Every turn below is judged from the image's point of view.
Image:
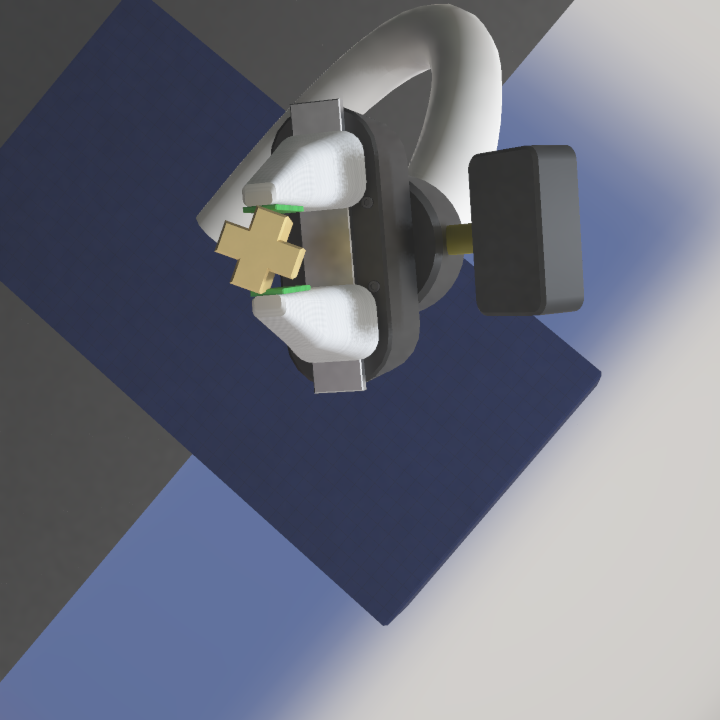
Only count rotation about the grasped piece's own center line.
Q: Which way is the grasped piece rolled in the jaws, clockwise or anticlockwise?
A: clockwise
